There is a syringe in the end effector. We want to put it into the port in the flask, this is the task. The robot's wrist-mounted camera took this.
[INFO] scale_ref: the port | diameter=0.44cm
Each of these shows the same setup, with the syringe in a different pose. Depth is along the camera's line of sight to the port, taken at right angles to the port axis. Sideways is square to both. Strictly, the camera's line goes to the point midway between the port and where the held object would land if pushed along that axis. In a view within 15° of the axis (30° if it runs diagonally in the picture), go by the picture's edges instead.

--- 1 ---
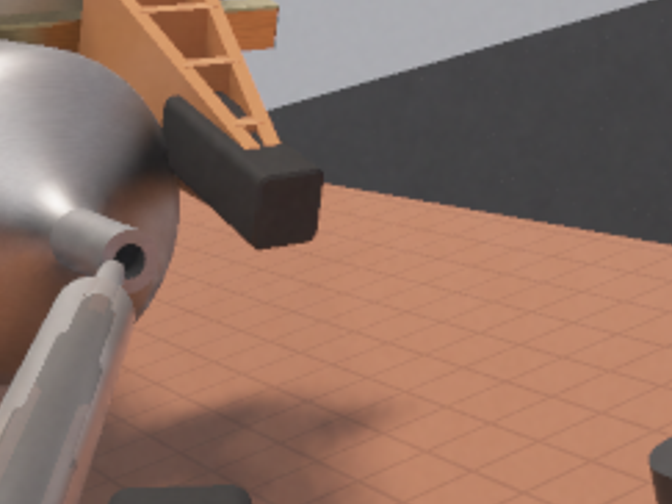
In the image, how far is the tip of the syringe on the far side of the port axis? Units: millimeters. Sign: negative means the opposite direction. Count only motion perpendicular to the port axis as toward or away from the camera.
-2
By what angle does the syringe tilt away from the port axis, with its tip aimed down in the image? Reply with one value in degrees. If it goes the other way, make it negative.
-14
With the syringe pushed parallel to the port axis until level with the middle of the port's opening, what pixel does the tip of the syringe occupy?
[109, 272]

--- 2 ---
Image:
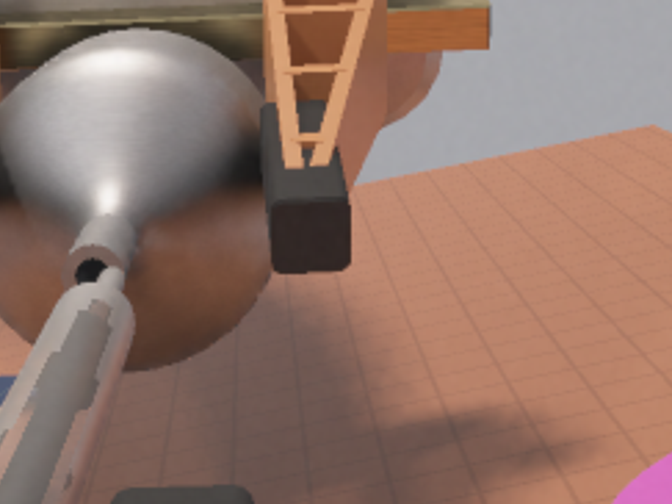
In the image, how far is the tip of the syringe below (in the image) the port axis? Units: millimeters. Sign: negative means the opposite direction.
0
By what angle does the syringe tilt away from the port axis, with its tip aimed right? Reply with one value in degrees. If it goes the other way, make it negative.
0
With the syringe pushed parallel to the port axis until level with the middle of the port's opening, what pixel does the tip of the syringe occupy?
[114, 273]

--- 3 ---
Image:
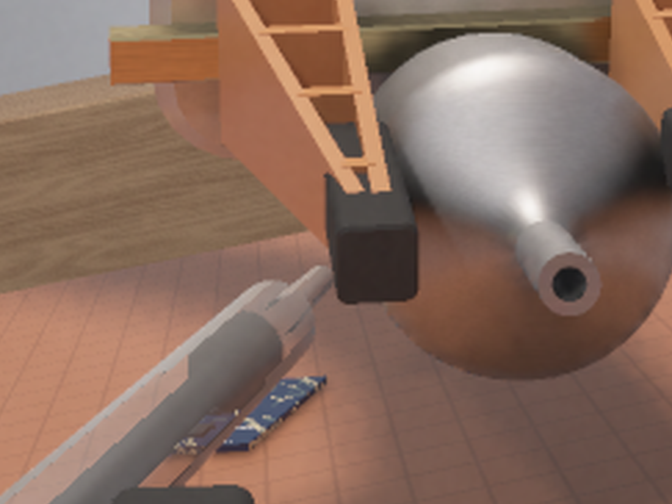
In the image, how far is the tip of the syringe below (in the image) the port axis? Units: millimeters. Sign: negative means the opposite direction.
-1
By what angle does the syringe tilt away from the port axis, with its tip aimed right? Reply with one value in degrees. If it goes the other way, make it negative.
16
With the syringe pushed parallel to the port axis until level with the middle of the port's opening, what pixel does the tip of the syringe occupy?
[321, 274]

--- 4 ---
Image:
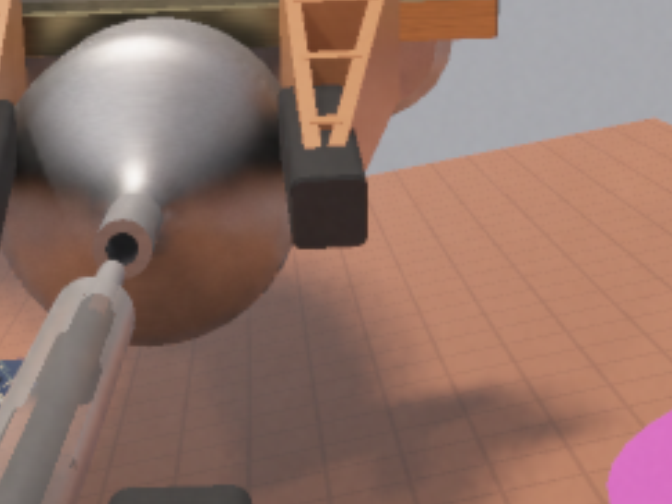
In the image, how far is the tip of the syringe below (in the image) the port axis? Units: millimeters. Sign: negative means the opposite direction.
0
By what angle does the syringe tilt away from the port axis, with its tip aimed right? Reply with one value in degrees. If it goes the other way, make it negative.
0
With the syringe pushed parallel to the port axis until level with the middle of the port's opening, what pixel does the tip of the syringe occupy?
[122, 249]

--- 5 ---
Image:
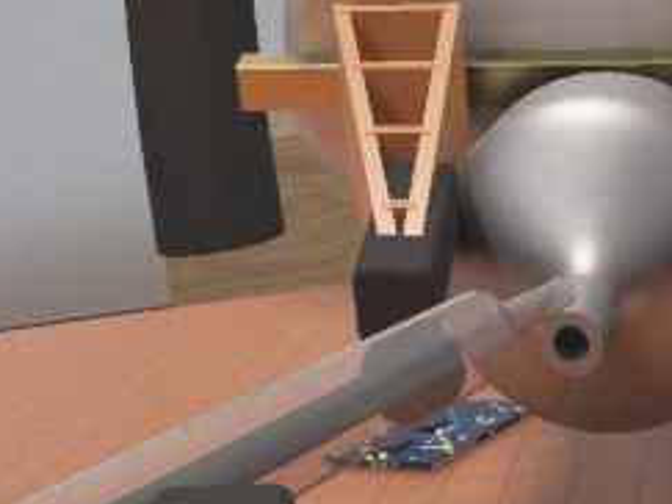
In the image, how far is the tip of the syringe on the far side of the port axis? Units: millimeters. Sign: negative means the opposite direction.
-8
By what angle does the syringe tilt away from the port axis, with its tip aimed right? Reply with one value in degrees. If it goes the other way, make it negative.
18
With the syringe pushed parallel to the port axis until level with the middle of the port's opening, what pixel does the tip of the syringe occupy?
[572, 271]

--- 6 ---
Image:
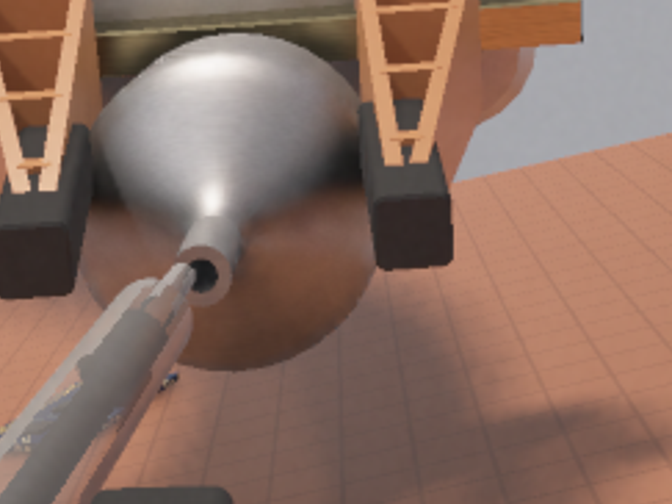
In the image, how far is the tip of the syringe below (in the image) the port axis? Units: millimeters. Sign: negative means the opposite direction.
-2
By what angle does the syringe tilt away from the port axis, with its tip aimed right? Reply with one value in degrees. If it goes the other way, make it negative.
3
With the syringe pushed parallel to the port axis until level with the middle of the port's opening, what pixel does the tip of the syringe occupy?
[188, 261]

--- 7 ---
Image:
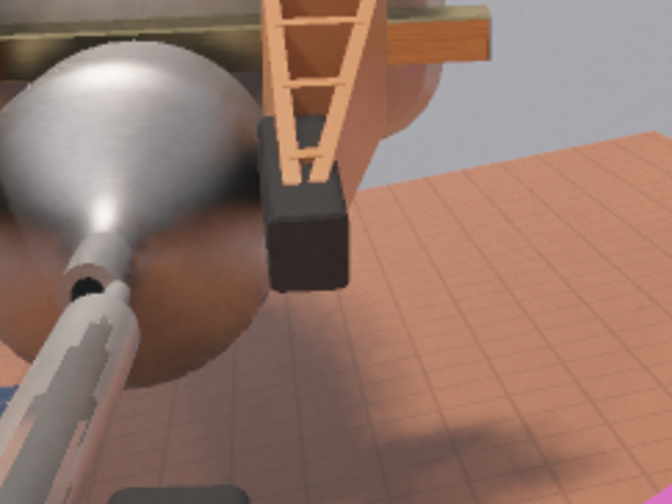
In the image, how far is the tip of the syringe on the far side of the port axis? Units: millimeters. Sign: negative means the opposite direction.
-2
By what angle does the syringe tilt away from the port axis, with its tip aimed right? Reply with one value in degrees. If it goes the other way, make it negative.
1
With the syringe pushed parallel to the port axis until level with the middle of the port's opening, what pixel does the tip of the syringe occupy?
[117, 293]

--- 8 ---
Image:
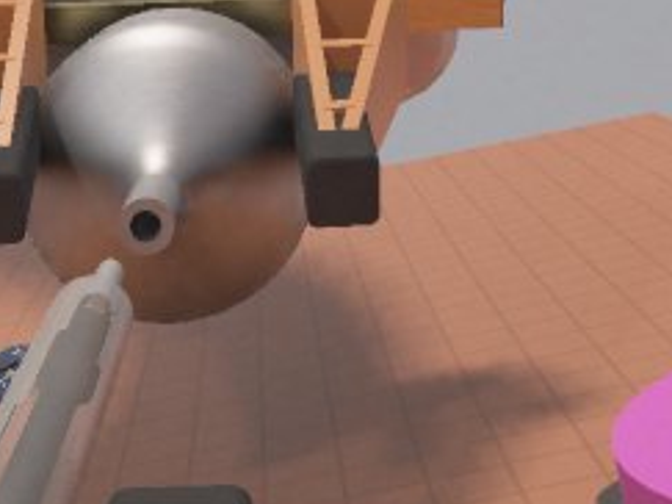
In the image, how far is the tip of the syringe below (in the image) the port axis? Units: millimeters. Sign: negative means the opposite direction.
1
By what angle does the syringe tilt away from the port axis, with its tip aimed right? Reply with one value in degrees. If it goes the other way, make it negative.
0
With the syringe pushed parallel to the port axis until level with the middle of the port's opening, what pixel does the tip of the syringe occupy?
[127, 232]
